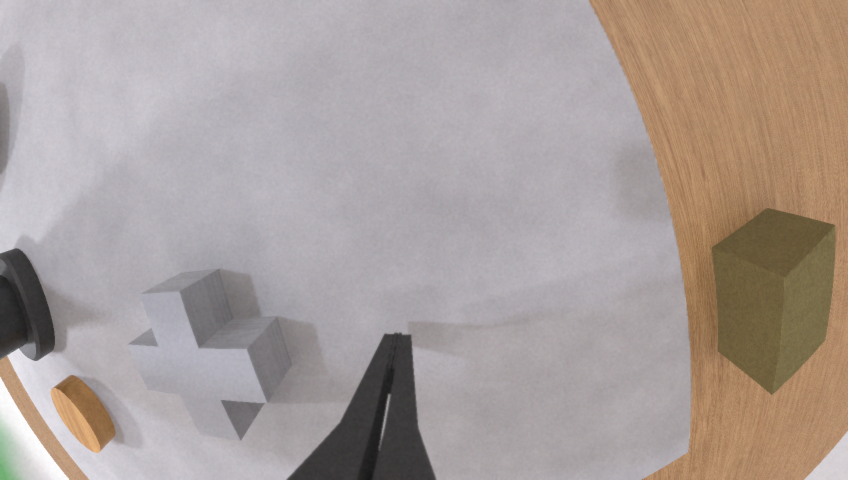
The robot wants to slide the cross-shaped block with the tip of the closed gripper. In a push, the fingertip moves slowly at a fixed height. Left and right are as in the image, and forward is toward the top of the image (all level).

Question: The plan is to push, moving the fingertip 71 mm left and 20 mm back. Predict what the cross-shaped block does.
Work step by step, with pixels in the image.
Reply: The push goes from (398, 345) to (239, 371).
In the image, it goes mostly left.
The center of mass is at (205, 356). Projected to the push's height, it's at (208, 353).
The push's line passes below the center of mass.
Pushing left, below the center of mass, turns it clockwise.
Answer: It slides, and turns clockwise by about 15° (seen from above).
